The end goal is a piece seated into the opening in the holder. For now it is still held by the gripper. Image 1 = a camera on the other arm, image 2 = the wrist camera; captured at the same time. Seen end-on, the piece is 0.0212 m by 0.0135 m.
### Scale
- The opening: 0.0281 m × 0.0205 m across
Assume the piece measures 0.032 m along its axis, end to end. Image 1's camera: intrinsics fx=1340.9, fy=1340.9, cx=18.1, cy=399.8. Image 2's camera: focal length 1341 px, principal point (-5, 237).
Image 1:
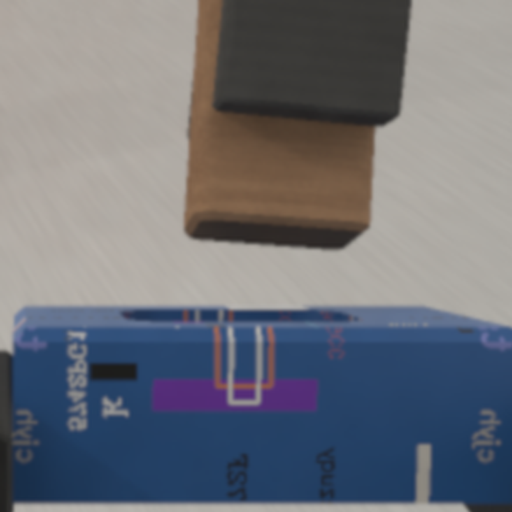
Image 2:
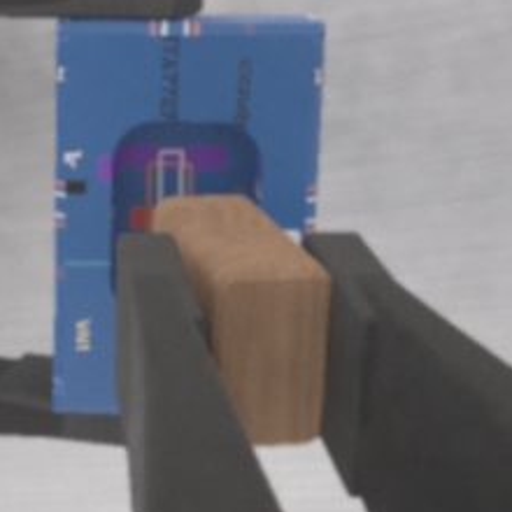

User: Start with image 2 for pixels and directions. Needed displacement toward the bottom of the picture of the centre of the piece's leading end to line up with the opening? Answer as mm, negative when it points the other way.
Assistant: -4.5
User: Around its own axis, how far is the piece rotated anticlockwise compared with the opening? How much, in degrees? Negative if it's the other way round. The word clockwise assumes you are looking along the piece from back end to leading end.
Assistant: 0
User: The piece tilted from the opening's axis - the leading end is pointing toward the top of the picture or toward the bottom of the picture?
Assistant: up
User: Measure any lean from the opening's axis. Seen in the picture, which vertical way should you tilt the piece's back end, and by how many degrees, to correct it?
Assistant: Up, 4°
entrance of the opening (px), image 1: (237, 315)
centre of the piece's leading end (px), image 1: (273, 235)
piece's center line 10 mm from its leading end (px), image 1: (278, 155)
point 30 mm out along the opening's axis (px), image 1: (243, 63)
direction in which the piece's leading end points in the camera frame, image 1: [-0.08, 0.99, -0.09]
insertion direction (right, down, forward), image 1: [0.00, 0.99, 0.14]
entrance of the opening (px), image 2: (184, 222)
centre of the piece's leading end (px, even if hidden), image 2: (199, 271)
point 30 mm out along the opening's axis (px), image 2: (189, 275)
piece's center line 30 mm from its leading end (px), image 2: (268, 356)
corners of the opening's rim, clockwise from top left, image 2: (112, 120), (263, 122), (255, 322), (109, 317)
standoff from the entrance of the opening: 9.6 mm
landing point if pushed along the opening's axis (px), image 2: (197, 254)
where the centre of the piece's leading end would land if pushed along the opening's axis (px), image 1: (271, 314)
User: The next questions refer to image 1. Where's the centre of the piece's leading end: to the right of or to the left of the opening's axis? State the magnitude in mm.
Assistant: right, 4.1 mm
